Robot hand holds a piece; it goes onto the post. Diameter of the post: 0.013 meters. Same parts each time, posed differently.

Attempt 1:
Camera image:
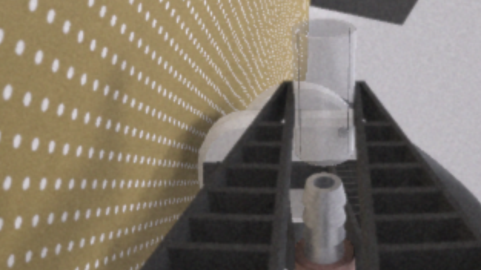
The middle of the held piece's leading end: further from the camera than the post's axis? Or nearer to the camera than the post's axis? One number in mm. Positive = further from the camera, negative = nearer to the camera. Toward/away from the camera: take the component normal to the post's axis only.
0

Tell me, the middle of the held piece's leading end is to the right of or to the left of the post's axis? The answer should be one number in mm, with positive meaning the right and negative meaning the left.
0

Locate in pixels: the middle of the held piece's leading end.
(323, 151)

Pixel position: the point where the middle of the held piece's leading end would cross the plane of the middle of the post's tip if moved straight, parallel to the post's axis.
(323, 182)

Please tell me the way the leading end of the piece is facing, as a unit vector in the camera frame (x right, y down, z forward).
[0.00, 0.94, 0.34]

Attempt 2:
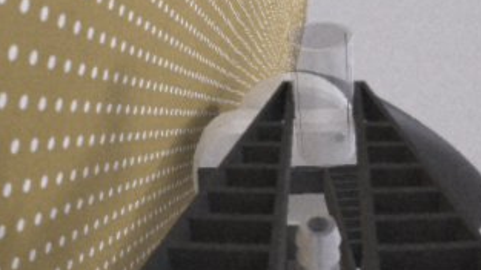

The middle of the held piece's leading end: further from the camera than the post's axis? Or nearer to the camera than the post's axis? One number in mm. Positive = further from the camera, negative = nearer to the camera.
+12

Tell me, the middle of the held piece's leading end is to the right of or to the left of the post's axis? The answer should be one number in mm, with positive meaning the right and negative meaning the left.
+2

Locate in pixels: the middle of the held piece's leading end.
(326, 149)

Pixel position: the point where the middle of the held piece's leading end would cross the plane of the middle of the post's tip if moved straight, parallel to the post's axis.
(326, 195)

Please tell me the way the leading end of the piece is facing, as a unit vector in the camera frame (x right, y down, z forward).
[0.04, 0.89, 0.46]

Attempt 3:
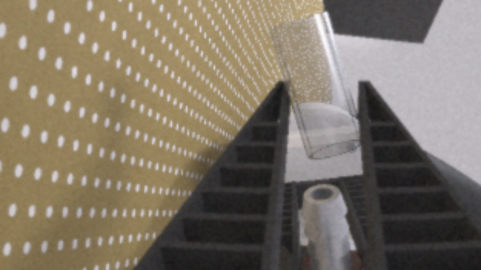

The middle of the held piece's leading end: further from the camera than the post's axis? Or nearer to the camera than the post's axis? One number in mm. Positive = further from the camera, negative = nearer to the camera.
0

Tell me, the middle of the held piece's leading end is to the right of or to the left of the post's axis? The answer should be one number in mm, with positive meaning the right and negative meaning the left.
+5

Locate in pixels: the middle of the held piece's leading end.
(336, 149)

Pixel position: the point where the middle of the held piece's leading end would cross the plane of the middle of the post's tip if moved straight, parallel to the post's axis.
(341, 192)

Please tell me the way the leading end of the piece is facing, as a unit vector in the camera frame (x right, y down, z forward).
[0.28, 0.96, 0.01]

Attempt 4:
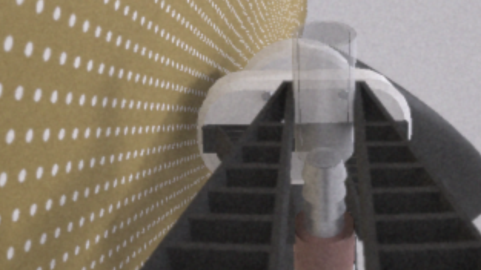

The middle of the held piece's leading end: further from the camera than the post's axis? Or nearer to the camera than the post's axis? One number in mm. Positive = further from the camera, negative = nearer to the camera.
0

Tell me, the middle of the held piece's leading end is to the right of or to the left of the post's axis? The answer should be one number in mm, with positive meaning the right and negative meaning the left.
0

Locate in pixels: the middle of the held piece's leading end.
(323, 149)

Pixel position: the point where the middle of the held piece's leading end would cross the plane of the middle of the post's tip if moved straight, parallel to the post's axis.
(323, 157)

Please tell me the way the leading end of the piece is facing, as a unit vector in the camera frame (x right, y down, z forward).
[0.00, 0.90, 0.43]

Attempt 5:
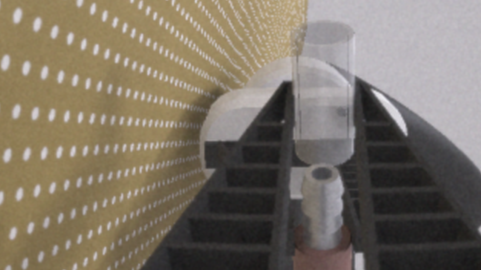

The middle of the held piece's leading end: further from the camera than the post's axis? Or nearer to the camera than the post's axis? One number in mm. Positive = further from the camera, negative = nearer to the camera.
-4

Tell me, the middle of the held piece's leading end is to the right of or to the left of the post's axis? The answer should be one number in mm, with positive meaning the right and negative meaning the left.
+1

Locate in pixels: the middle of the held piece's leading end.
(324, 150)

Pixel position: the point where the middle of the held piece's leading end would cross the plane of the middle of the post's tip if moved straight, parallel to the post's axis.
(324, 182)

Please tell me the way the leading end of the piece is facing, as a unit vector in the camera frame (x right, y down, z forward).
[0.02, 0.91, 0.42]
